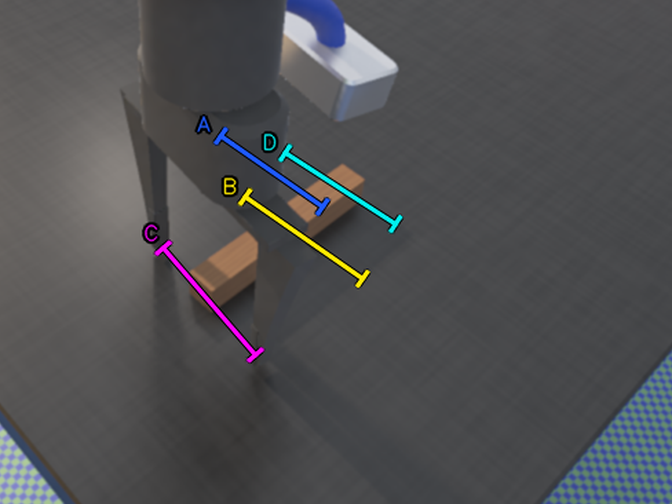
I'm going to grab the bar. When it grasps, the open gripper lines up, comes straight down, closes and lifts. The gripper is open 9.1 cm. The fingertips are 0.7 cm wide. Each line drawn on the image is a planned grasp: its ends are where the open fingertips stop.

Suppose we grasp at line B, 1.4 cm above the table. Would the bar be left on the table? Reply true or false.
false
